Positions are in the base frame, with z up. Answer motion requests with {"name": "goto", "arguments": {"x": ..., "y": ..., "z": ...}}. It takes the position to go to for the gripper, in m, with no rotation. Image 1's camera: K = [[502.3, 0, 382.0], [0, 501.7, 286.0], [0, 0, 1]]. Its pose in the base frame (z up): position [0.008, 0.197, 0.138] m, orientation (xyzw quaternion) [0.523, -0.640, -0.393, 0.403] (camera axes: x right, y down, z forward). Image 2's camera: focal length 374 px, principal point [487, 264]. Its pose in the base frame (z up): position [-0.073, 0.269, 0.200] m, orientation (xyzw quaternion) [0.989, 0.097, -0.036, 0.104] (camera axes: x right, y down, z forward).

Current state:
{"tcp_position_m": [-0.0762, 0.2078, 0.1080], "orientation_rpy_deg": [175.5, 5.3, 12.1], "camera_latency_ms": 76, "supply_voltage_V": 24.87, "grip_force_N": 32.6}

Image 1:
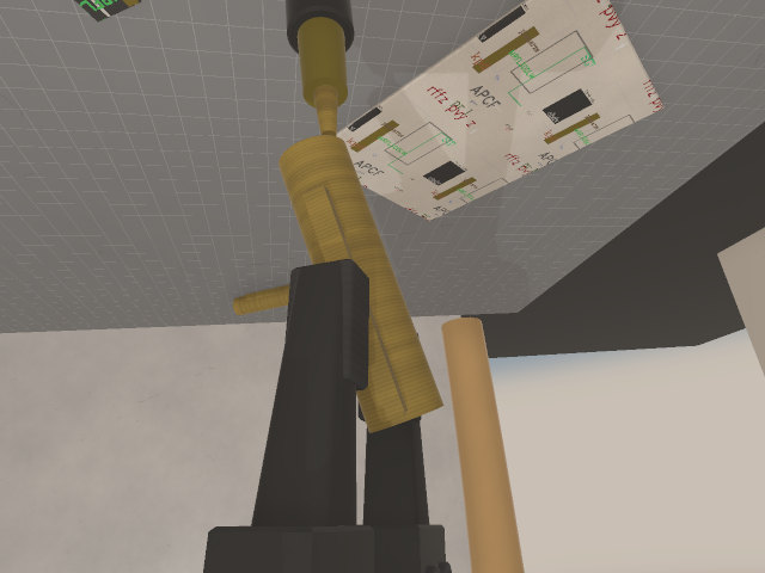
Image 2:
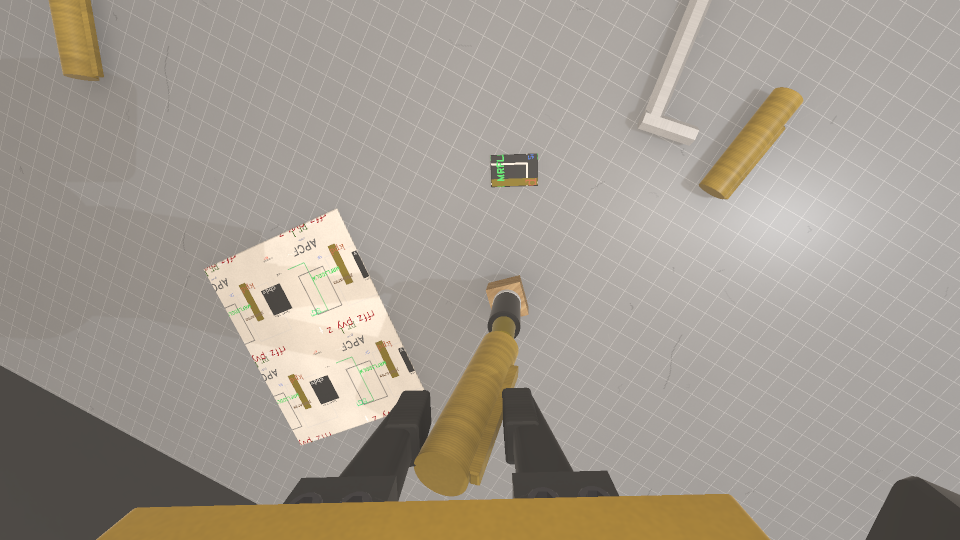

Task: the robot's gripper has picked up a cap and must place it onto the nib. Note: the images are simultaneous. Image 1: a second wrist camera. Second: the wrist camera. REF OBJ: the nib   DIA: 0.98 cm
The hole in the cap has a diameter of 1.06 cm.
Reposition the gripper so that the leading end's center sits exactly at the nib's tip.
{"name": "goto", "arguments": {"x": -0.0756, "y": 0.2043, "z": 0.1046}}
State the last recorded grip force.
32.6 N
